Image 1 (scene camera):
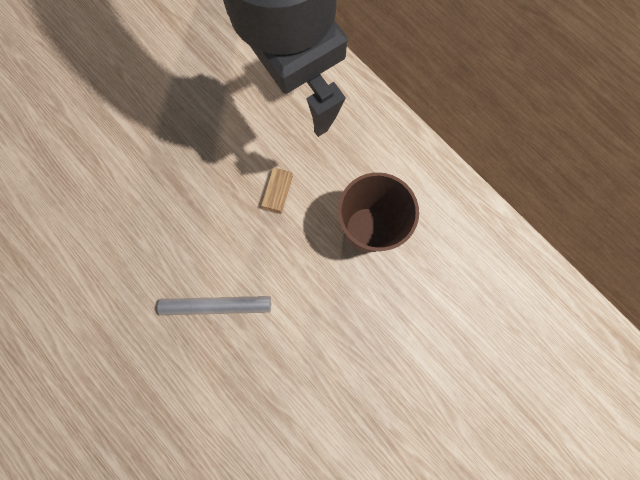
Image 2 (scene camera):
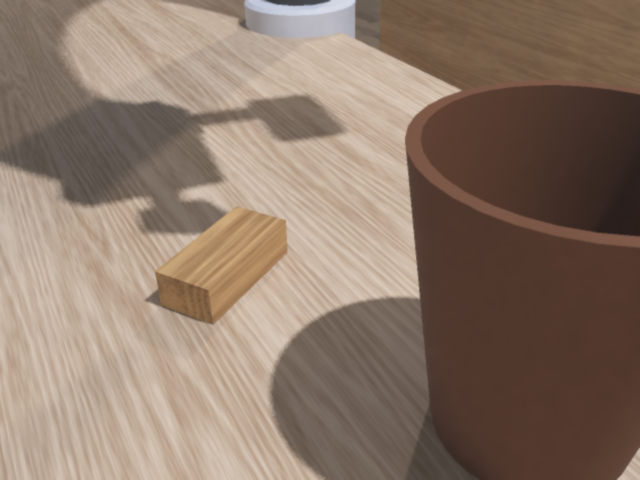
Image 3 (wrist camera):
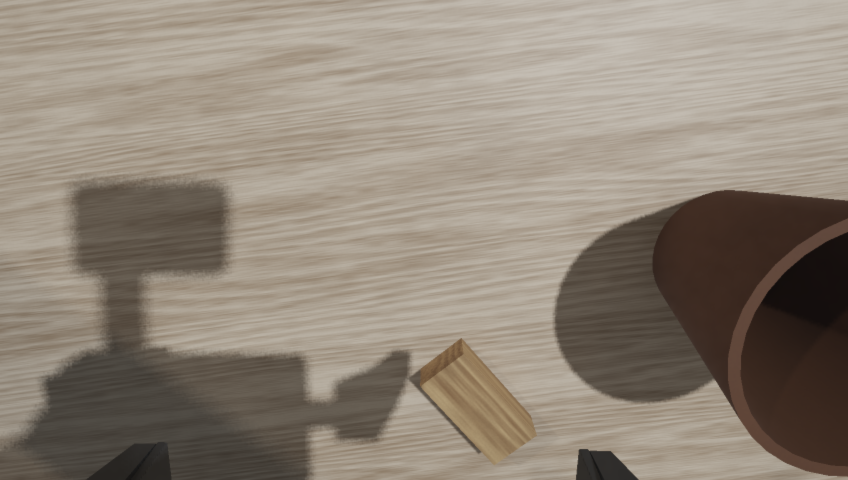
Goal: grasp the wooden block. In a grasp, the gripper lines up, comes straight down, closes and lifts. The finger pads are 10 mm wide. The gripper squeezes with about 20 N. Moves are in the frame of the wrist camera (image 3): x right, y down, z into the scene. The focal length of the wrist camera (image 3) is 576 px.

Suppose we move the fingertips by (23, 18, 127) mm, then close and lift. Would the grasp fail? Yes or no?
No

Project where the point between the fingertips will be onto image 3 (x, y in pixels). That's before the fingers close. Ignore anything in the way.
(452, 392)

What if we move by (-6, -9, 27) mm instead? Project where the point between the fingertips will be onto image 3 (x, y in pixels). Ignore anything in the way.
(361, 390)

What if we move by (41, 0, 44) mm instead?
(527, 406)
